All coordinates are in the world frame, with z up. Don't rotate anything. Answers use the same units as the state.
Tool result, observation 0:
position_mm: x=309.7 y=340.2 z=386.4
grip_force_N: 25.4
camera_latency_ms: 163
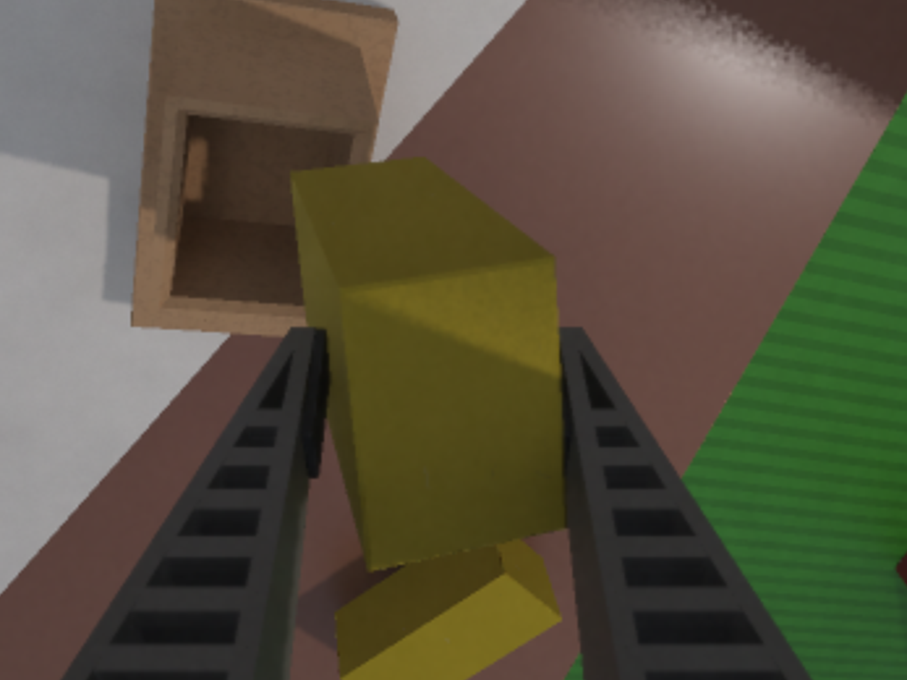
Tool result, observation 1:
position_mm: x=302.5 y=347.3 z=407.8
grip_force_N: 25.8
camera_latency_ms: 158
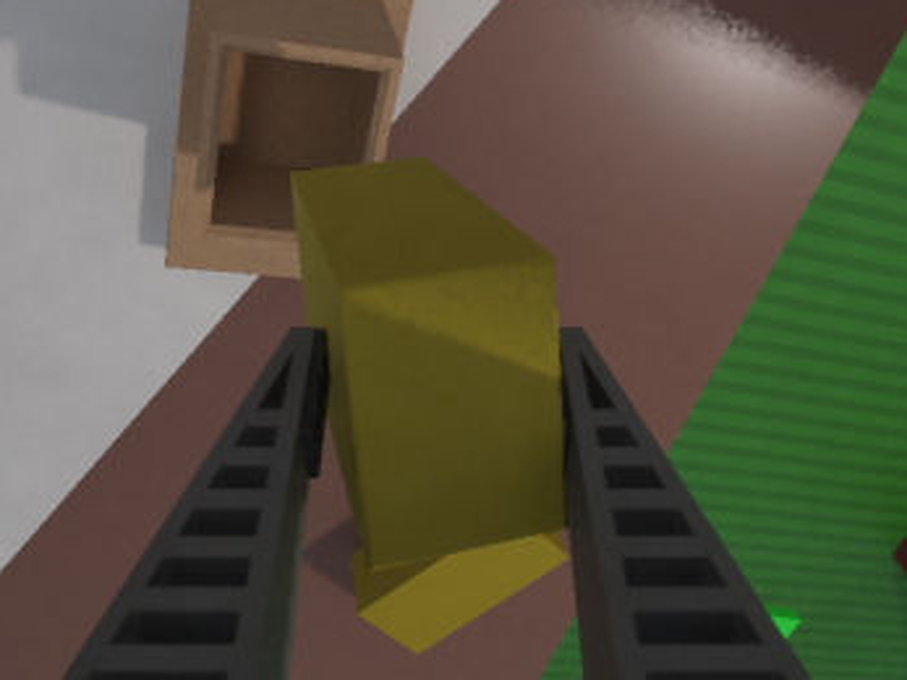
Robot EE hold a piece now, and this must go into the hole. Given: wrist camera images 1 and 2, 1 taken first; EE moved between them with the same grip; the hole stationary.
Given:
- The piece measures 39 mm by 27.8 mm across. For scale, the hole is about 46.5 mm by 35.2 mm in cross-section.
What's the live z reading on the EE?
407.8

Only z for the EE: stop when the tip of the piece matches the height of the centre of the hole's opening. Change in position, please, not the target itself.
x=0.0 y=0.0 z=-38.3

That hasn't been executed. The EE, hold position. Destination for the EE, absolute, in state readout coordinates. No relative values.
x=302.5 y=347.3 z=407.8
